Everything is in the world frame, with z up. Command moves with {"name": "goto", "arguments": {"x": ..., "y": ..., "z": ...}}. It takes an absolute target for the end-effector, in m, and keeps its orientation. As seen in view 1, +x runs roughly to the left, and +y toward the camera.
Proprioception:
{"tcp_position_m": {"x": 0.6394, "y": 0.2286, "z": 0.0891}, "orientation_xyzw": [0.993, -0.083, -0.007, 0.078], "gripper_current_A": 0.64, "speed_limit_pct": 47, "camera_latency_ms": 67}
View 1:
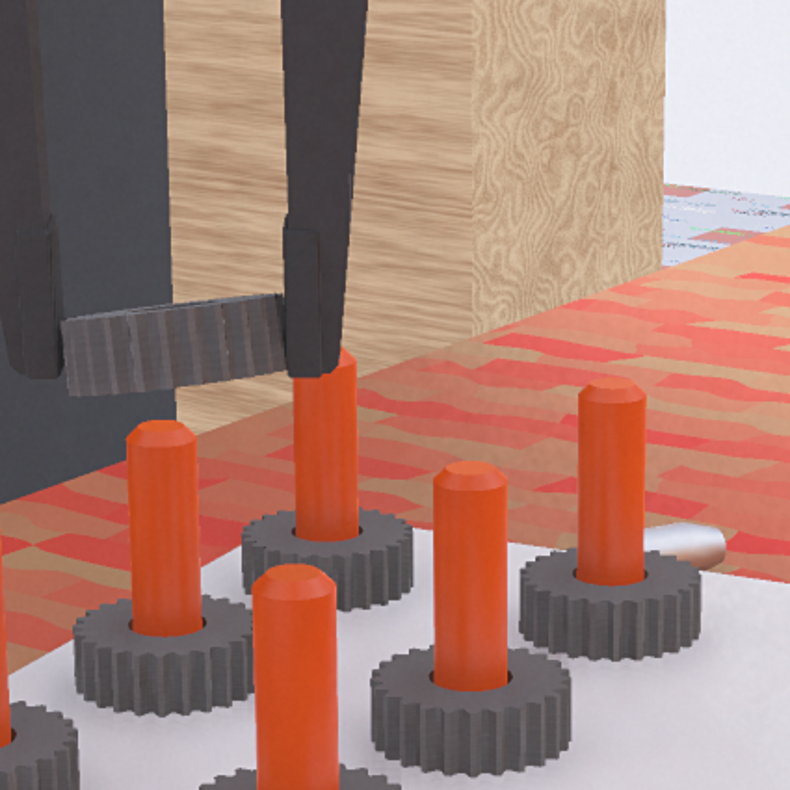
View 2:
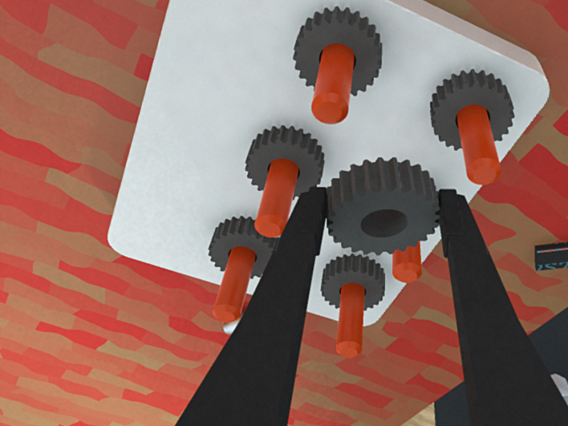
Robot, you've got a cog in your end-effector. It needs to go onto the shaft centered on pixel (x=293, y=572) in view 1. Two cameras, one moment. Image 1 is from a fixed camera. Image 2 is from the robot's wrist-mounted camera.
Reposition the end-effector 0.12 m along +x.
{"name": "goto", "arguments": {"x": 0.7594, "y": 0.2286, "z": 0.0891}}
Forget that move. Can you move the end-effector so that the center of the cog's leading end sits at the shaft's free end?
{"name": "goto", "arguments": {"x": 0.6253, "y": 0.2435, "z": 0.0649}}
